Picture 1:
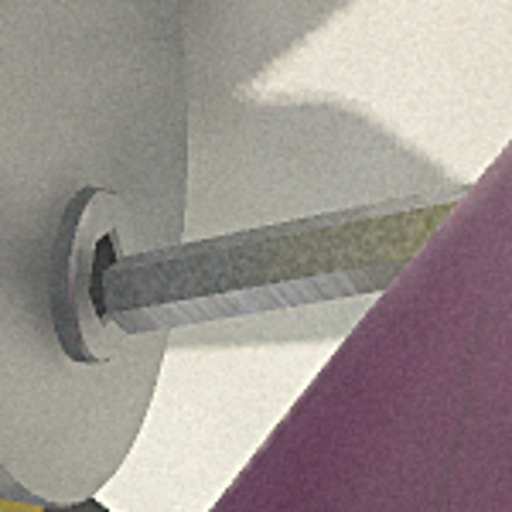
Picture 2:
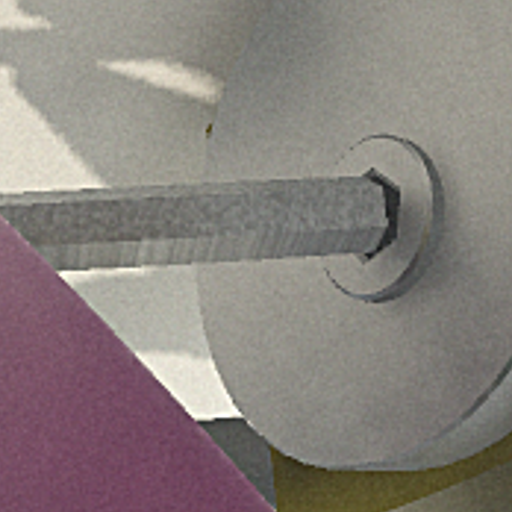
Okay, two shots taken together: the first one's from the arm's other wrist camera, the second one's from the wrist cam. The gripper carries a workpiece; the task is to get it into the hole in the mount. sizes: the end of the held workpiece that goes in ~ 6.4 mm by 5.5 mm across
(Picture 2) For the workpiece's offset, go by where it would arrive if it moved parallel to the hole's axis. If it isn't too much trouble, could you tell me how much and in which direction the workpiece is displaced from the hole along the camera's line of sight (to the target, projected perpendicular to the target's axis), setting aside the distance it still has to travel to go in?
1.5 mm toward the camera
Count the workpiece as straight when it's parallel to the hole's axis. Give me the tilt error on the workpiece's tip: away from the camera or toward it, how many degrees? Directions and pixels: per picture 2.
Toward the camera, 15°
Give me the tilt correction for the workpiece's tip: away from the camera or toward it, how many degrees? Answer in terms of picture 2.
Away from the camera, 15°
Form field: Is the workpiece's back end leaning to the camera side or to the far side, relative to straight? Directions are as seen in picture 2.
The back end leans 15° to the far side.
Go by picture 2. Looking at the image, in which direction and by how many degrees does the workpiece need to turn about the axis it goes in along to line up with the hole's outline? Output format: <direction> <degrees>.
clockwise 8
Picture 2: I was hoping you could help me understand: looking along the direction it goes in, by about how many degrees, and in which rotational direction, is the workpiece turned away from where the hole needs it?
8° counterclockwise
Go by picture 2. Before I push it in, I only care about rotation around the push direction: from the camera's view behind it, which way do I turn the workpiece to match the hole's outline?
Clockwise
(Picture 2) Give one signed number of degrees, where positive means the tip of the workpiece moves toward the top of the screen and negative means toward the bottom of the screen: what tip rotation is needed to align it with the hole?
-15
